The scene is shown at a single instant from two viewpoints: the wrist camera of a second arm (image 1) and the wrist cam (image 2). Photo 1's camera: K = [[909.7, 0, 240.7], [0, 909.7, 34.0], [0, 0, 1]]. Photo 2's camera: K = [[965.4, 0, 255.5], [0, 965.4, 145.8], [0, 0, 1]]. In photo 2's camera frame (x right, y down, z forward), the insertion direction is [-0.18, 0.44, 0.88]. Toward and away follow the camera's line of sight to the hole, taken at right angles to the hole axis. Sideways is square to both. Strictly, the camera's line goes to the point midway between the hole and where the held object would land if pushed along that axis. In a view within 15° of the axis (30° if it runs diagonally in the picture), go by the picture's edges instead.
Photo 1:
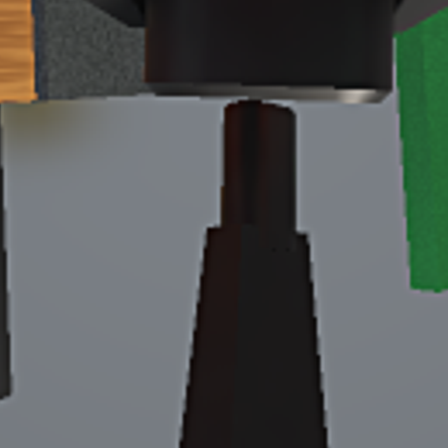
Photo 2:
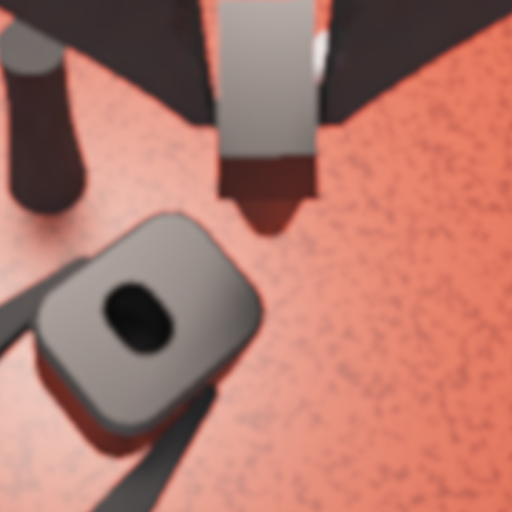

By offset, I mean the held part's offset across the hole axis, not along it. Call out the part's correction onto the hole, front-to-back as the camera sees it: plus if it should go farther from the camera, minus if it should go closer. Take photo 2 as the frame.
-26.8 mm
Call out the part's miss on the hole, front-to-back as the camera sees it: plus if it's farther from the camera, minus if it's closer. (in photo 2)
+26.8 mm
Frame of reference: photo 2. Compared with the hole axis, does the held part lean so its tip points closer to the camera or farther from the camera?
Farther
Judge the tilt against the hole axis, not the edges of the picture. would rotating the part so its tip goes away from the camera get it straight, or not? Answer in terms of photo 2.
no
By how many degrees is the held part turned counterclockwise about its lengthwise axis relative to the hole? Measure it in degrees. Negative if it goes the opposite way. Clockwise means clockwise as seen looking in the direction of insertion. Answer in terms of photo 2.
-41
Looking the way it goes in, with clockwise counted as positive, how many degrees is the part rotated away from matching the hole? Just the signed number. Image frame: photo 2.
+41
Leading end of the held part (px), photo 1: x=259, y=109
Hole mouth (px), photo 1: x=268, y=99
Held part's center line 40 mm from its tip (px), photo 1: x=256, y=386
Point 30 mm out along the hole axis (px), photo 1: x=260, y=350
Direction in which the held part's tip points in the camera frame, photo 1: [0.02, -0.94, 0.33]
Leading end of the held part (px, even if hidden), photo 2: x=268, y=204
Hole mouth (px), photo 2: x=138, y=317
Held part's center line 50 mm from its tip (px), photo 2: x=267, y=116
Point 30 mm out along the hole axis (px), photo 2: x=155, y=255
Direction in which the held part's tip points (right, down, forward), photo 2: [0.01, 0.28, 0.96]
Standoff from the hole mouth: 1.5 mm
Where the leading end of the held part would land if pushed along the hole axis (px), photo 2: x=266, y=208
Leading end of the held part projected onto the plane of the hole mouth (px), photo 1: x=260, y=99
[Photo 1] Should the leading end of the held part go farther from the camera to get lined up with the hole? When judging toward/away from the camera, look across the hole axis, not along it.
No
